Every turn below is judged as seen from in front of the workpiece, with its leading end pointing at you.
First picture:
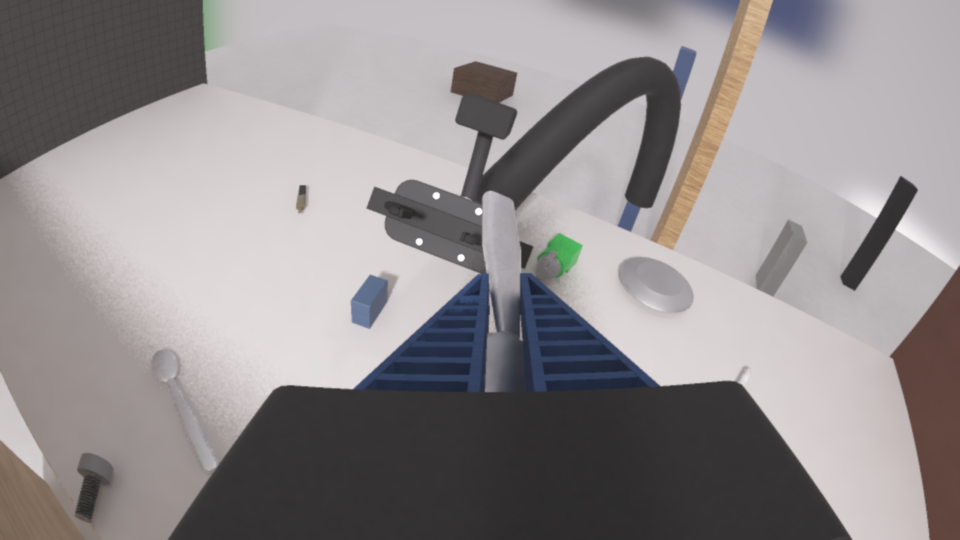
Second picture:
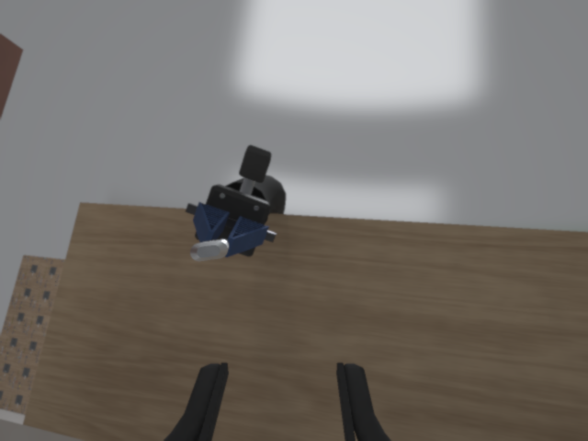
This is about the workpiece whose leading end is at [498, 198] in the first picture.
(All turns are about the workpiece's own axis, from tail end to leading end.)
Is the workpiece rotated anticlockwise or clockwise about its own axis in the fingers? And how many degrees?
Anticlockwise, 26.4 deg

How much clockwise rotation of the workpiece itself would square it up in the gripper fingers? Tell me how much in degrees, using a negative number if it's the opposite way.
26.4
